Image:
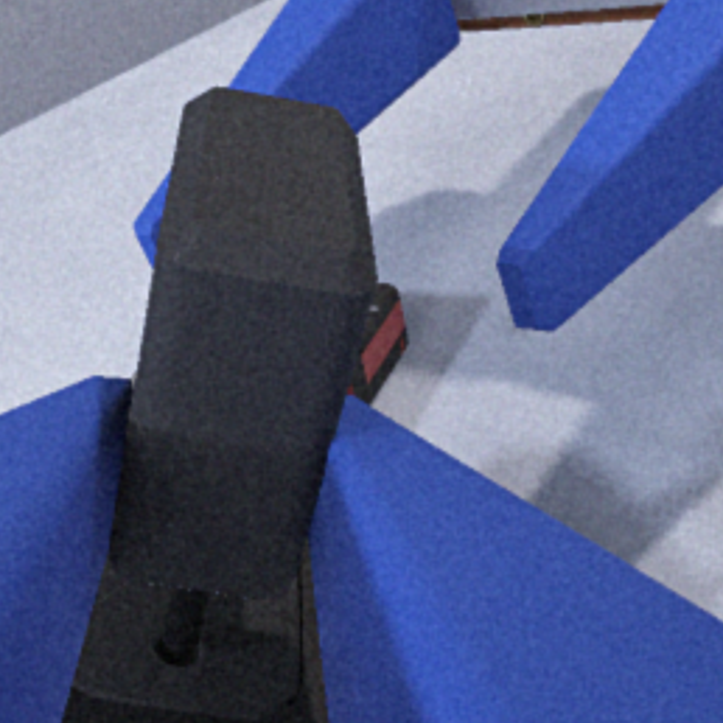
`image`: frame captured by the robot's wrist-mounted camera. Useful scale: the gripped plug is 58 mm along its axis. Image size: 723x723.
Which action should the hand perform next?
It's lined up and straight, so guide it straight in.
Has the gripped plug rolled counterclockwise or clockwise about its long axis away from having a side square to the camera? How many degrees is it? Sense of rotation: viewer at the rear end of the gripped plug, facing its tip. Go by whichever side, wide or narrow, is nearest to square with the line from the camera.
counterclockwise, 5°
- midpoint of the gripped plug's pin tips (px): (185, 583)
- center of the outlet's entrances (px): (183, 589)
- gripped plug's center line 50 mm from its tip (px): (260, 229)
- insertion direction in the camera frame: [-0.18, 0.83, 0.52]
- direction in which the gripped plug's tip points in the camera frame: [-0.18, 0.83, 0.52]
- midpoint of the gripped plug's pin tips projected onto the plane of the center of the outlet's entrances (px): (184, 590)
